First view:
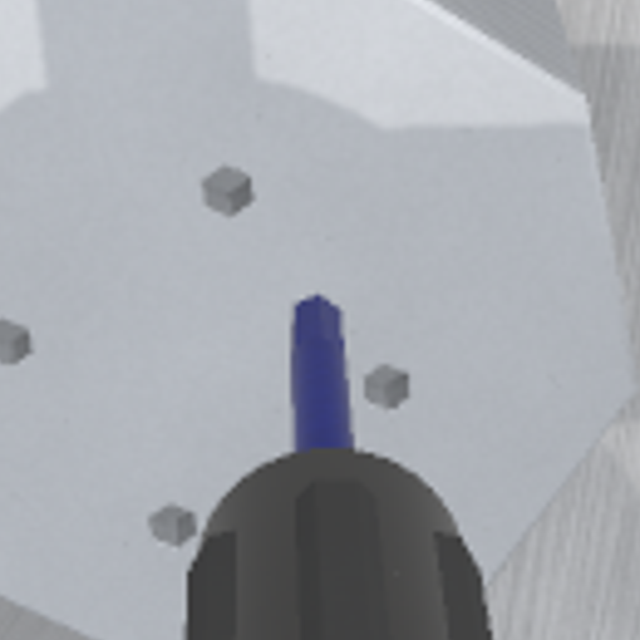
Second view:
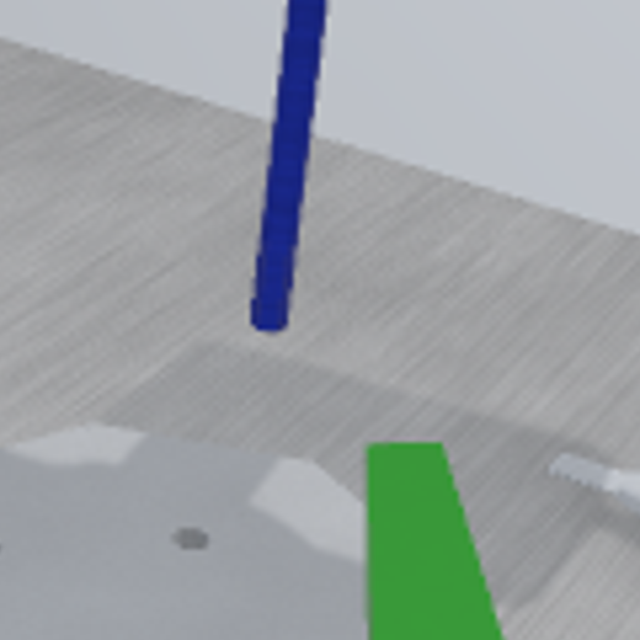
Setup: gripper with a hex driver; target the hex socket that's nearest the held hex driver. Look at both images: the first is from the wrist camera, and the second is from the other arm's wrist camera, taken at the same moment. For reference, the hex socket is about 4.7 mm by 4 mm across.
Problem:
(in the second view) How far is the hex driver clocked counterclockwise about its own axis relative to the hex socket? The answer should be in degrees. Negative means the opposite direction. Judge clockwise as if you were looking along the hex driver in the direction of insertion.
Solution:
-14
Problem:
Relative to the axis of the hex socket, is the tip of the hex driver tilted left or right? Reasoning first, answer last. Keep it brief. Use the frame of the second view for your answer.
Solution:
Tip at (267, 327)
30 mm back along its center line: (301, 50)
If it were straight, that would be at (292, 62)
The difference has a component of 9.5 px right
At about 9.99 px/mm, that's 9.5 / 9.99 = 1.0 mm
Its rear end leans asin(1.0 / 30) = 2° that way, so its tip points left
Final answer: Left
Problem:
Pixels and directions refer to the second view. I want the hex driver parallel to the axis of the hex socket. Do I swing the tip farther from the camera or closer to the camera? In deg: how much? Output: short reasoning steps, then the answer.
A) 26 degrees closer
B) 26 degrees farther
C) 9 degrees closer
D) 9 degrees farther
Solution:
If it were straight, the hex driver would be seen about 61° from end-on
It's seen about 70° from end-on
Its rear end leans 70 - 61 = 9° farther from the camera, so its tip points closer to the camera
Final answer: D
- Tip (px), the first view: (315, 318)
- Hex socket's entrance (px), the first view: (227, 192)
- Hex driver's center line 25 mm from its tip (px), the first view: (323, 441)
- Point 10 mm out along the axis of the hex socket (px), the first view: (231, 246)
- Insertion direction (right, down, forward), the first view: [-0.12, -0.63, 0.77]
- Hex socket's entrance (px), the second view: (191, 537)
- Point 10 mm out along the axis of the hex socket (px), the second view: (196, 464)
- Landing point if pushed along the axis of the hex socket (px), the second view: (248, 540)
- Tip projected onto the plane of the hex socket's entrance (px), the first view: (298, 159)
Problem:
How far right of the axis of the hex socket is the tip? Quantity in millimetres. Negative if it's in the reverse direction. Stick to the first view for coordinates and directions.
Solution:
6.1
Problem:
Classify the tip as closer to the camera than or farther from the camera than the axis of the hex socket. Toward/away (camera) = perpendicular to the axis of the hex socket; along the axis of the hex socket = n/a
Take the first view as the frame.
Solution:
Closer
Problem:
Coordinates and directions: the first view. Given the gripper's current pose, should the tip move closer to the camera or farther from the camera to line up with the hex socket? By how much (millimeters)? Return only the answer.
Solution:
2.5 mm farther
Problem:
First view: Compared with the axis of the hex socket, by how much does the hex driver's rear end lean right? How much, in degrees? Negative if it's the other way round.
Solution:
-1
